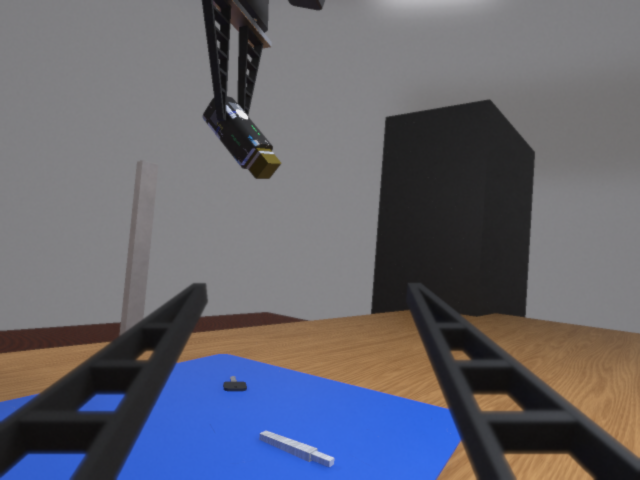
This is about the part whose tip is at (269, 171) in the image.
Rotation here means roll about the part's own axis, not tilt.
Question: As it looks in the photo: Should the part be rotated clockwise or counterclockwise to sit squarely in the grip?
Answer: clockwise
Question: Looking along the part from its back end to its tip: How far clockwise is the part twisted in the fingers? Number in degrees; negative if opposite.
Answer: 16.8
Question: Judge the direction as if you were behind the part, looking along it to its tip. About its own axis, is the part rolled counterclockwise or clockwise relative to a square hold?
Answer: clockwise
